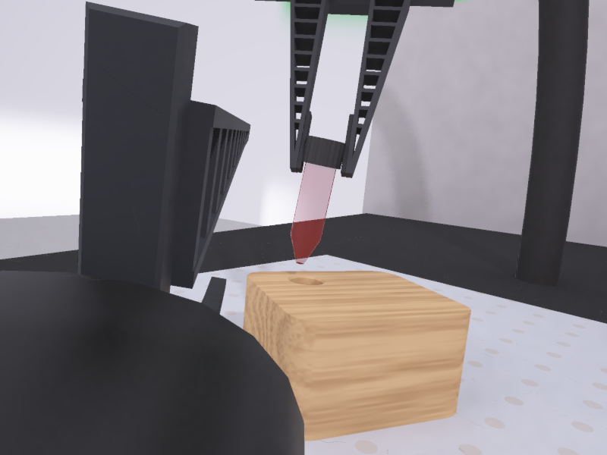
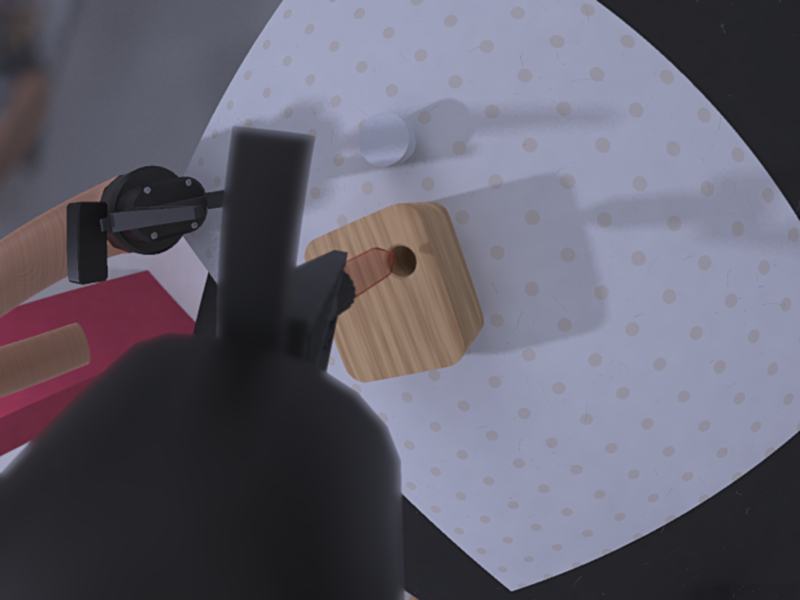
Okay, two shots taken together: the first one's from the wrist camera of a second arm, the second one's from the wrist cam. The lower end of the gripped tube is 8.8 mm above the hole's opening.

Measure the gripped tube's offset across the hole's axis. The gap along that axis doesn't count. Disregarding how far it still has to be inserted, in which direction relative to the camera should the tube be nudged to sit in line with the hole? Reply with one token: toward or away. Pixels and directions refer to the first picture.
away
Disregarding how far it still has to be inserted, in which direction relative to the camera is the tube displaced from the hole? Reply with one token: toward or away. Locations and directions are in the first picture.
toward
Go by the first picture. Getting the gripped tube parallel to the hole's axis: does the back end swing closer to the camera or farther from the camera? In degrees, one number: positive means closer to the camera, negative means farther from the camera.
-1
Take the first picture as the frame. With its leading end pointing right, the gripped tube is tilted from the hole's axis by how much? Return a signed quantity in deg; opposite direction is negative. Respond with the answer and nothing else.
-7
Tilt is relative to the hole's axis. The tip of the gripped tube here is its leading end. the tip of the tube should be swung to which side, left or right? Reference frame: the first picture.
right
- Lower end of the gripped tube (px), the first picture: (299, 263)
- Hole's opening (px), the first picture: (306, 280)
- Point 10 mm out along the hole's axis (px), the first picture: (308, 261)
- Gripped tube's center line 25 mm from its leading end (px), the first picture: (310, 215)
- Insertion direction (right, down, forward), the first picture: [-0.09, 0.99, 0.13]
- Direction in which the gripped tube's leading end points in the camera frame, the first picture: [-0.21, 0.97, 0.16]
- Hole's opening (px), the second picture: (400, 261)
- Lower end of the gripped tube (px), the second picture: (391, 255)
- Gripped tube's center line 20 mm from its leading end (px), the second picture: (371, 267)
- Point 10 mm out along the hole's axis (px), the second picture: (392, 265)
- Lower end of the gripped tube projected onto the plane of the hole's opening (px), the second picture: (398, 253)
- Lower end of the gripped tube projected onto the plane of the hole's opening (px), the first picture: (298, 280)
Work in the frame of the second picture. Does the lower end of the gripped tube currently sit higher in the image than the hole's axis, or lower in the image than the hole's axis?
Higher
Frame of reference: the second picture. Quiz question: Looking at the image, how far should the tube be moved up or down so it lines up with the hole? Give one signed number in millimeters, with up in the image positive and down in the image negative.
-5 mm
